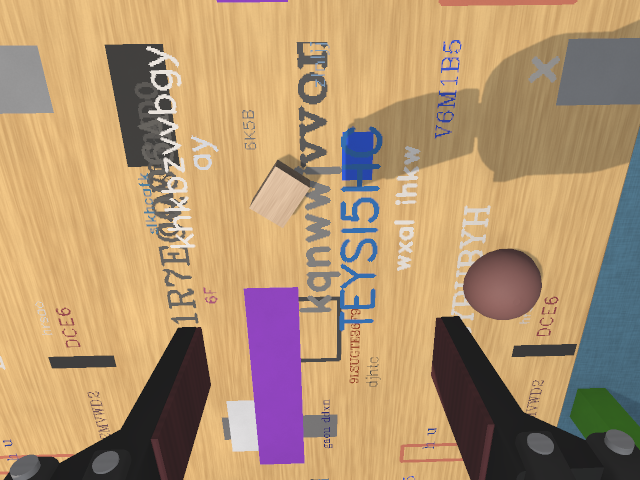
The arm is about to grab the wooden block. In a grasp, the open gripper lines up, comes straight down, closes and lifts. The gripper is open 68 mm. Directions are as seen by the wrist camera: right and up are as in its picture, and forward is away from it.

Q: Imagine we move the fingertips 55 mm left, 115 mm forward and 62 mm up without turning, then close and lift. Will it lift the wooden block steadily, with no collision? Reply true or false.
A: false

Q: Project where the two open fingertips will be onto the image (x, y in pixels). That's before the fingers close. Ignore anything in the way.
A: (163, 191) and (283, 187)

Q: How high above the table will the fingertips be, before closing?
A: 5 mm
